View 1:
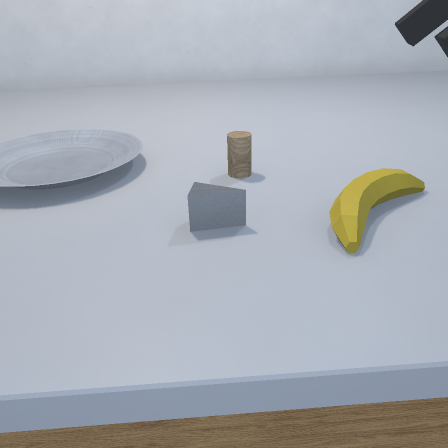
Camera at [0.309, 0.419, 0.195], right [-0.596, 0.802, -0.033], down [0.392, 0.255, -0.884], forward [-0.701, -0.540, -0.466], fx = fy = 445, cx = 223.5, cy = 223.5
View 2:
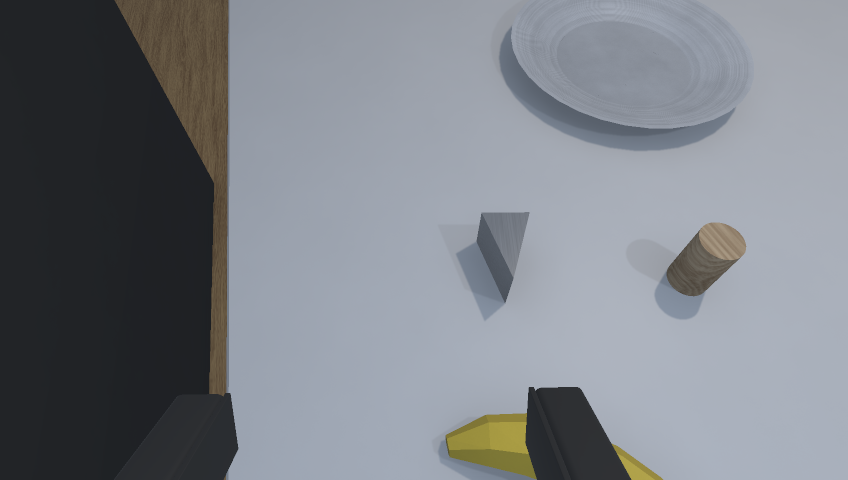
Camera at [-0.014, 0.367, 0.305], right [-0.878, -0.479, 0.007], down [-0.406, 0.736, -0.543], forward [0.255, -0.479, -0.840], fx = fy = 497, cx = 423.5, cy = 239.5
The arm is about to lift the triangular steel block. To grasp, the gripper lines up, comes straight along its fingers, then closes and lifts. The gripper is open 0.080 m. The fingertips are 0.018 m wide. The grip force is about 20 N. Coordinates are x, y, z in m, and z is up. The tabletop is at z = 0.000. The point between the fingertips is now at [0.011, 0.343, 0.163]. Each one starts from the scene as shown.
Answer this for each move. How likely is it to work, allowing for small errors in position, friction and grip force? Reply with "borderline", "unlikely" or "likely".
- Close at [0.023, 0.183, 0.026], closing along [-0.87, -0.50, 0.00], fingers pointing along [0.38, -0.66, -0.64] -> likely
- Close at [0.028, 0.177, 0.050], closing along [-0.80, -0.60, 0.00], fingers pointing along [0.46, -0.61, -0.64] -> unlikely
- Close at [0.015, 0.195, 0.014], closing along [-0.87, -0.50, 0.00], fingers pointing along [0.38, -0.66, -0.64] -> likely
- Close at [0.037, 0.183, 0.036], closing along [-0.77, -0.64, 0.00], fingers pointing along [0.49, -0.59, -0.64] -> borderline
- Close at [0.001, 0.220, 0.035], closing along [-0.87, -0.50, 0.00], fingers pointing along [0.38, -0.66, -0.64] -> unlikely
